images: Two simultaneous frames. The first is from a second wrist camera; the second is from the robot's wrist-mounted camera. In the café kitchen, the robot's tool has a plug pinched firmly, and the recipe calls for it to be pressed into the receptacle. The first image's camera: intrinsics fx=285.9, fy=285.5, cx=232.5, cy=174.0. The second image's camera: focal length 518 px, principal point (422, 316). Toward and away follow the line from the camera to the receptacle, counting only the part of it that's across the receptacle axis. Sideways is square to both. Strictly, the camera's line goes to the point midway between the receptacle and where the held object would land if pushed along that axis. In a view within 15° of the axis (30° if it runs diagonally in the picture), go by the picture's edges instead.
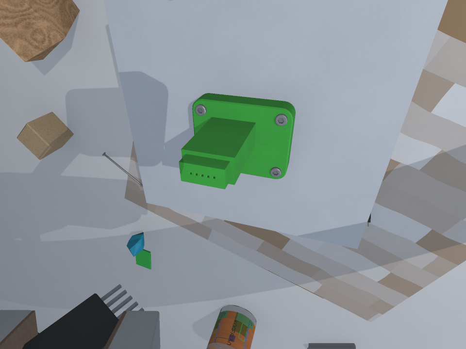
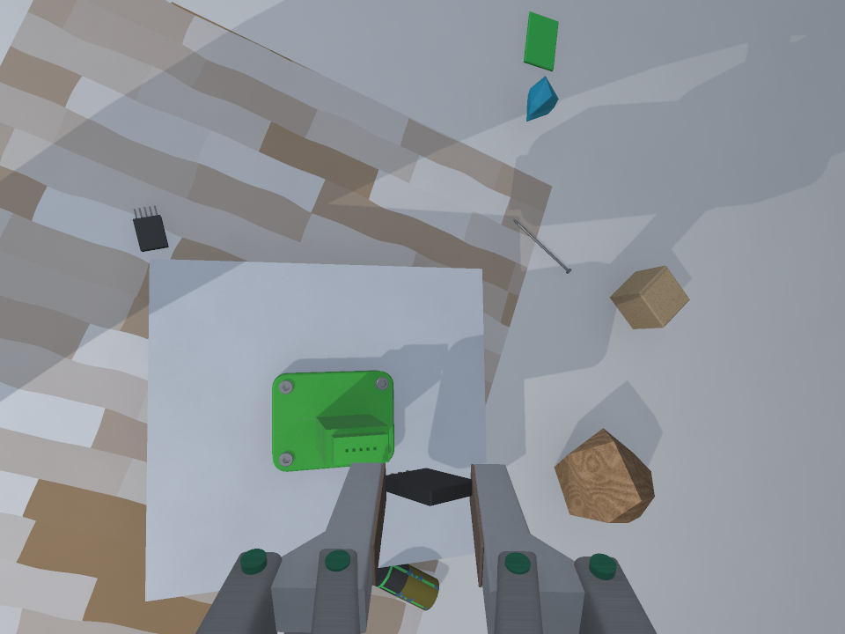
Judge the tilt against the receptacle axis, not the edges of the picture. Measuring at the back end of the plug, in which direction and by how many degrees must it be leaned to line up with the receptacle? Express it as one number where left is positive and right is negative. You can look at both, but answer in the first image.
-20°
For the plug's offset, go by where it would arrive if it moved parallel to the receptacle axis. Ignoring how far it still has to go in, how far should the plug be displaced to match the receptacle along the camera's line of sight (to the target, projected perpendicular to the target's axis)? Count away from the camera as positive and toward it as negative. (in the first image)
-2.1 mm
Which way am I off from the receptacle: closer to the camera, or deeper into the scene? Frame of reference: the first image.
Deeper into the scene.
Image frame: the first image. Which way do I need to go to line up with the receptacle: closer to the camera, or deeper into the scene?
Closer to the camera.
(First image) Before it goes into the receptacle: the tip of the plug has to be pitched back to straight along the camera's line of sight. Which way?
Away from the lens
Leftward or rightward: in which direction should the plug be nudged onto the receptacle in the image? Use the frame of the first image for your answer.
Leftward
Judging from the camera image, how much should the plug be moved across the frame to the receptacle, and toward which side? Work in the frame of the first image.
3.5 mm toward the left
